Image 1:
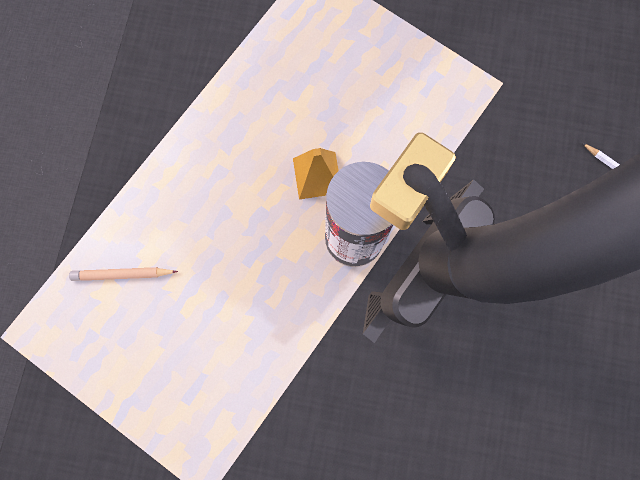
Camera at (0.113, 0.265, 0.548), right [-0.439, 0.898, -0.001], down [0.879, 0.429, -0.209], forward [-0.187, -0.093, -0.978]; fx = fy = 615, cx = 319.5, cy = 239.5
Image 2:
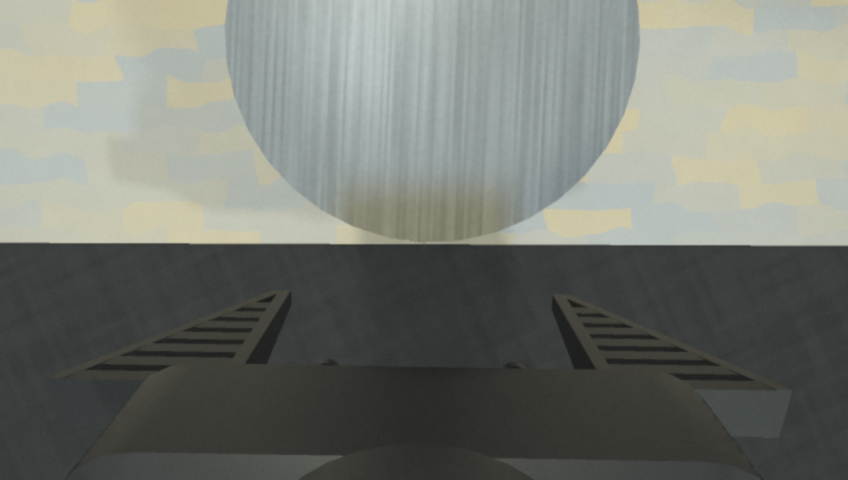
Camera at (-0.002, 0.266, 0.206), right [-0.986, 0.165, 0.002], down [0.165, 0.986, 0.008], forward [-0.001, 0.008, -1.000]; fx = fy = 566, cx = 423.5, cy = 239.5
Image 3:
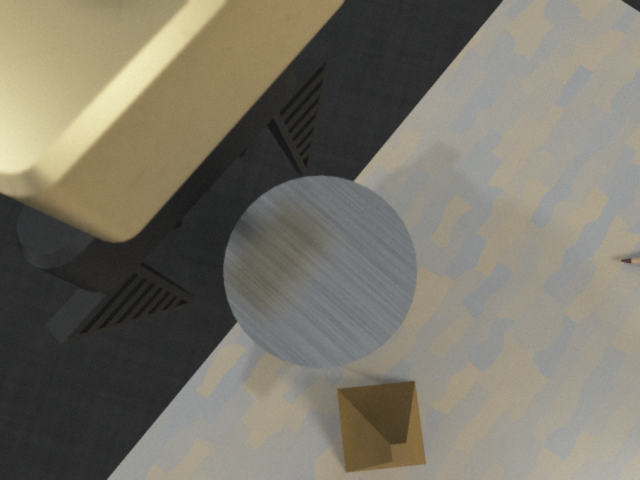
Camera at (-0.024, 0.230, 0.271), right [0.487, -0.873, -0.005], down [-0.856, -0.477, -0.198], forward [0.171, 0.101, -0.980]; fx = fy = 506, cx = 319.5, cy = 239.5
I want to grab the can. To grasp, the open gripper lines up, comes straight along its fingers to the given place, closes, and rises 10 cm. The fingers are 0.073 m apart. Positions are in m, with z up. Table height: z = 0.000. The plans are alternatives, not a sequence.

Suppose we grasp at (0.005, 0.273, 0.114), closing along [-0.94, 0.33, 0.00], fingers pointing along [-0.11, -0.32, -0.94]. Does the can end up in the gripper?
No

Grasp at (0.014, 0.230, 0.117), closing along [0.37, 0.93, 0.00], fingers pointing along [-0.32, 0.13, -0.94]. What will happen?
It slips out as the fingers close.
